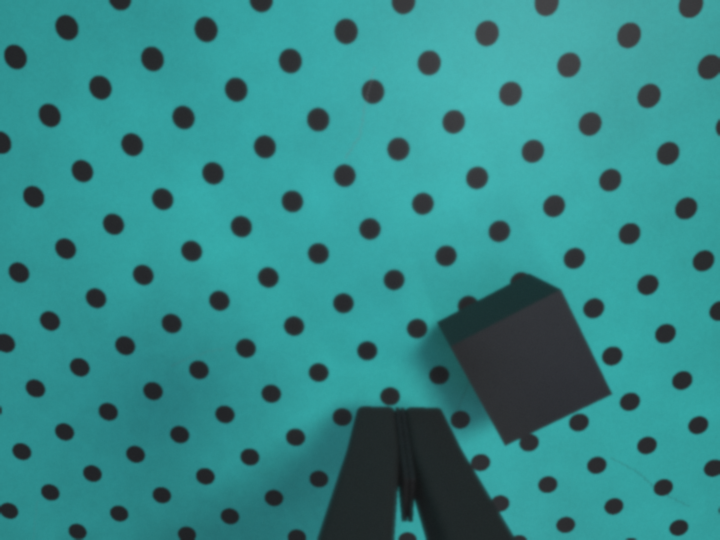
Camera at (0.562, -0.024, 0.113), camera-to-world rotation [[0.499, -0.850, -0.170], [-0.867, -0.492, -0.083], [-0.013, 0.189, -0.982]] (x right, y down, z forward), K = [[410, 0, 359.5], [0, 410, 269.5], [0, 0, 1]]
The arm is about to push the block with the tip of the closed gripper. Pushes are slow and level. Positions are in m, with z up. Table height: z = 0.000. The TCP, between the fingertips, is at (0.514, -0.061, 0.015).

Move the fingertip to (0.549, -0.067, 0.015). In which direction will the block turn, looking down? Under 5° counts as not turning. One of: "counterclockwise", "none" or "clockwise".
clockwise

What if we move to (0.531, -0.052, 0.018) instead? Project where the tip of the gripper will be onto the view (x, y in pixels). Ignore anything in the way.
(404, 360)
